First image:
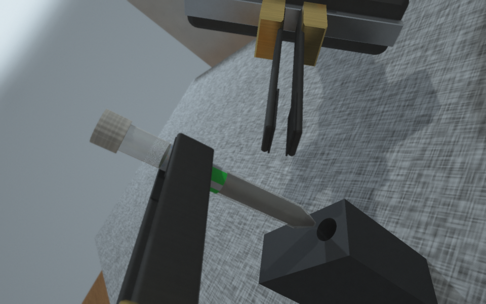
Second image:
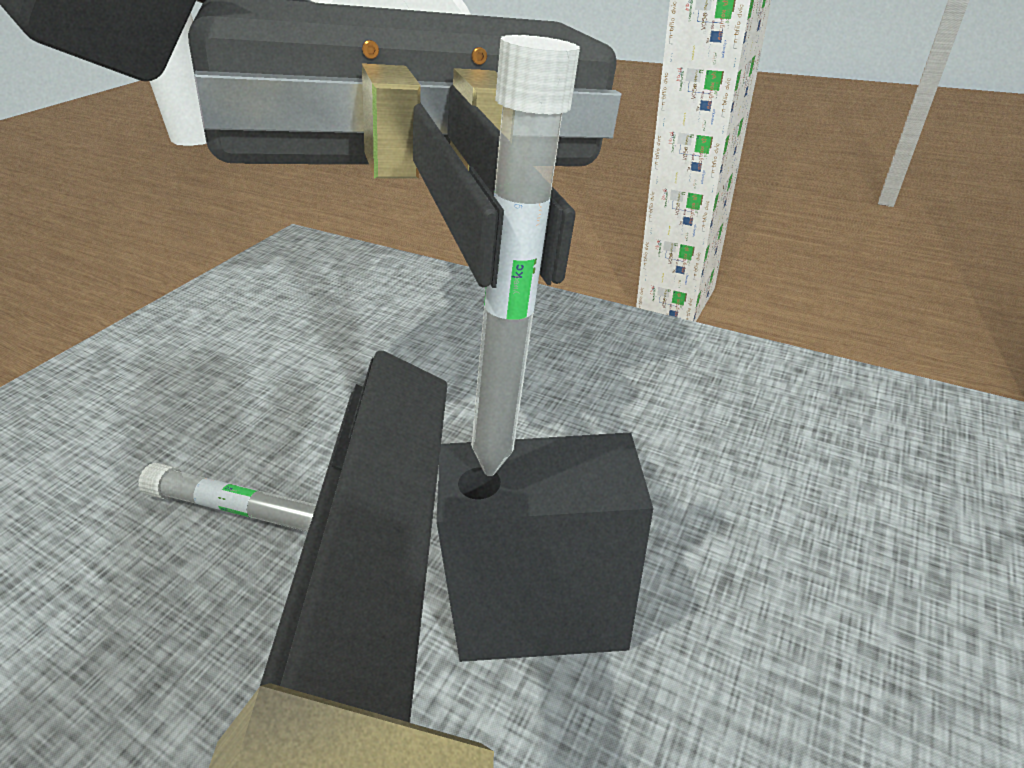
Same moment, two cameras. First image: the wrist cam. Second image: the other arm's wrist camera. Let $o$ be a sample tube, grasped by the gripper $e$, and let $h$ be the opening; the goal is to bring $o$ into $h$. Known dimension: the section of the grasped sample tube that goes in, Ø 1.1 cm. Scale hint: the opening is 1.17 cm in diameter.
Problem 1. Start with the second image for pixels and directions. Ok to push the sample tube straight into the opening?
No. Tilt the sample tube's rear end 8 degrees left, pivoting on its leading end. Shift the sample tube 0.3 cm left and 0.1 cm farther from the camera. Then slide it straight in.
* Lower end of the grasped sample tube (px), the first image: [314, 224]
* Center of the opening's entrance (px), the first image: [326, 229]
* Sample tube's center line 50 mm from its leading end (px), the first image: [222, 182]
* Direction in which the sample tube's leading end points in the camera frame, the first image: [0.84, 0.43, 0.33]
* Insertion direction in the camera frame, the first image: [0.76, 0.52, 0.39]
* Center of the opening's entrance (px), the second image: [479, 482]
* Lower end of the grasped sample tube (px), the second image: [489, 472]
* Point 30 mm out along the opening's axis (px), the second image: [471, 399]
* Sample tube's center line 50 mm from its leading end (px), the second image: [508, 310]
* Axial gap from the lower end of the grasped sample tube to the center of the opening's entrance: 0.5 cm
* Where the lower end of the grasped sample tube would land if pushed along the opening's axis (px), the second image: [490, 485]
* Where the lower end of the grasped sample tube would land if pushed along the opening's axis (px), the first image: [321, 229]
